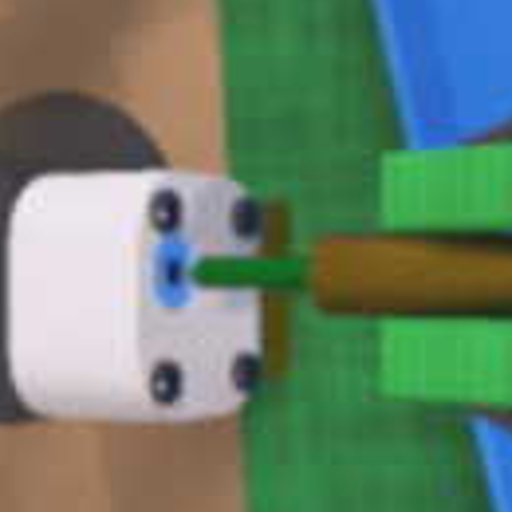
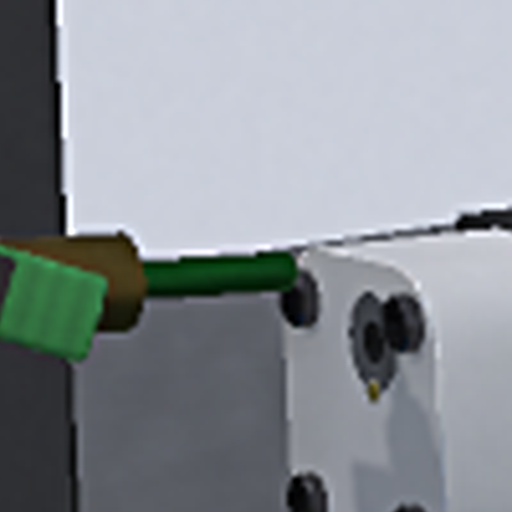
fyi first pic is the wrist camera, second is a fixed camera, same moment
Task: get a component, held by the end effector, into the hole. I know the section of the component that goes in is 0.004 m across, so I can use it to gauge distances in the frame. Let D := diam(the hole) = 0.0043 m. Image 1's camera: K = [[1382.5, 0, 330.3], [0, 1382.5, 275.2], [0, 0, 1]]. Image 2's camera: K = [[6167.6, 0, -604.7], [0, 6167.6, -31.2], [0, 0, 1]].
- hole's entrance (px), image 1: (173, 272)
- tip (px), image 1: (197, 272)
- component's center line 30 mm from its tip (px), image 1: (423, 275)
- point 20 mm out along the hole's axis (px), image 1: (311, 272)
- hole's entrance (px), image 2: (373, 342)
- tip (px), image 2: (292, 270)
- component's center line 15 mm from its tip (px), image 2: (152, 279)
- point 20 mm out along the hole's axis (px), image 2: (189, 362)
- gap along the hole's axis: 8.5 mm
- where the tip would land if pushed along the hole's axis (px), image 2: (370, 262)
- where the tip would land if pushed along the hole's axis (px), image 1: (139, 272)
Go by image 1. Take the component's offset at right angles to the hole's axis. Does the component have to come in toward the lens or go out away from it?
out
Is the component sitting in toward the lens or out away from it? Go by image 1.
in
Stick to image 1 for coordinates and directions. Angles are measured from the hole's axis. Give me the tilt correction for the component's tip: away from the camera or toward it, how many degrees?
Toward the camera, 2°
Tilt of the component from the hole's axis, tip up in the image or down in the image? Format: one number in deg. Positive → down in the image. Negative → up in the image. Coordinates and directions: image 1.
-1
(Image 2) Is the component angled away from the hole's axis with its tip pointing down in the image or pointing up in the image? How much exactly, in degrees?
down, 2°
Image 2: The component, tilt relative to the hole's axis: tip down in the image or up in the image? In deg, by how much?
down, 2°
